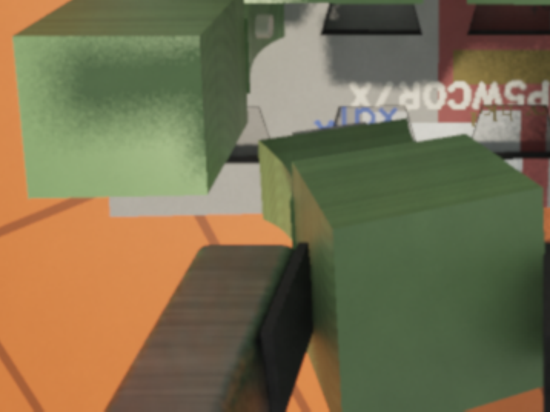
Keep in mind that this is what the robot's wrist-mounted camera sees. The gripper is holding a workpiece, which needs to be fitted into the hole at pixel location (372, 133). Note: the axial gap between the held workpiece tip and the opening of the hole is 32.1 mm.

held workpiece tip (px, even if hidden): [329, 156]
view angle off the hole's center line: 24.7°
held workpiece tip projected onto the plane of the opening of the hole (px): [348, 94]
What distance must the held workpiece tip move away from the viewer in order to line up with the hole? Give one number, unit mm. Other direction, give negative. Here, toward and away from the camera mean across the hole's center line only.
8.3
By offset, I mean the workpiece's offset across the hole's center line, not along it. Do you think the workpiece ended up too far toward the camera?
Yes
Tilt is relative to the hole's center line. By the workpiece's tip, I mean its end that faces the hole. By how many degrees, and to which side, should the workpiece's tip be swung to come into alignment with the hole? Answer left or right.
16.5 degrees, right
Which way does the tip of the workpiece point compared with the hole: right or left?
Left
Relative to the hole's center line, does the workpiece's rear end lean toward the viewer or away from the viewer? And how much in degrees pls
toward, 13.5°
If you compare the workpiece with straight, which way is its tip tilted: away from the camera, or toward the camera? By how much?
Away from the camera, 13.5 degrees
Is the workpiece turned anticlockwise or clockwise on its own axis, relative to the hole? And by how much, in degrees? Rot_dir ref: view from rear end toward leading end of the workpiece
anticlockwise, 1.5°
